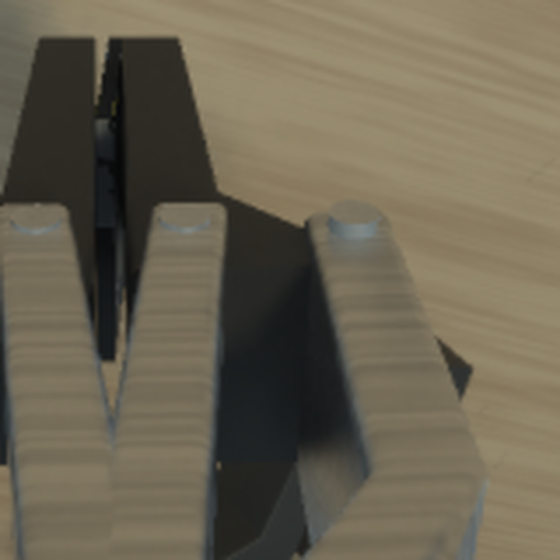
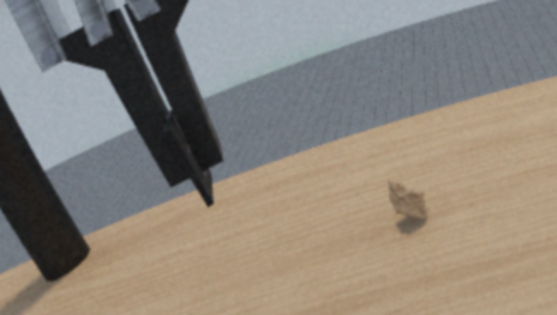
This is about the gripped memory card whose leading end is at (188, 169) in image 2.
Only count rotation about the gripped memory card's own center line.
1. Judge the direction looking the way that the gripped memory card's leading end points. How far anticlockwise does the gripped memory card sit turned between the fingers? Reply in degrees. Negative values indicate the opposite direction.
-3.9

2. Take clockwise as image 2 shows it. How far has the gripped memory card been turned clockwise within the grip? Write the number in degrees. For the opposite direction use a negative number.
-3.9

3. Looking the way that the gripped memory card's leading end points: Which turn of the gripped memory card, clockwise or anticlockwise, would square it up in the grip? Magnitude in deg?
Anticlockwise, 3.9 degrees

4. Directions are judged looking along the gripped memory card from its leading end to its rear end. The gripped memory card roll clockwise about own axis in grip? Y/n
No
